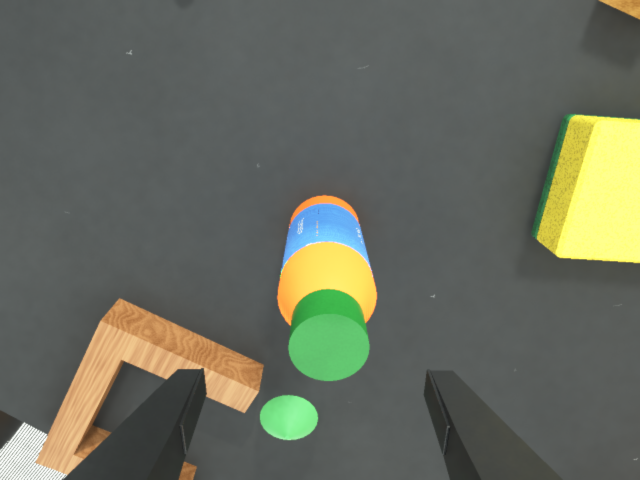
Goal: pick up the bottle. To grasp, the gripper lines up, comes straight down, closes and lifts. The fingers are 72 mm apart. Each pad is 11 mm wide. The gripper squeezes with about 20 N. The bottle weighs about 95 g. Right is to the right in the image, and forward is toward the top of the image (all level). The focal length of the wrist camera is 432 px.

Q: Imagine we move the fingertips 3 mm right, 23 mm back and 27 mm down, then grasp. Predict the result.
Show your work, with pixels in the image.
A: Open fingertips: (235, 380) and (412, 381)
Their height above the table: 99 mm
Way in: clear.
Between the pads: nothing. They close 9 mm to the side of it.
Answer: The fingers miss it, and close on air.

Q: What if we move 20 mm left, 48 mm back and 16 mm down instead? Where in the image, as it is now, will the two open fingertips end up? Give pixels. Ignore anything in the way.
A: (177, 449) and (356, 450)

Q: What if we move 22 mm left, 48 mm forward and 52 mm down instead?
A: (168, 194) and (349, 196)

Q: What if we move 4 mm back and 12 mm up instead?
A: (197, 416) and (432, 418)

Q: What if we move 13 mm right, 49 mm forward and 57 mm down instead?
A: (260, 189) and (436, 191)
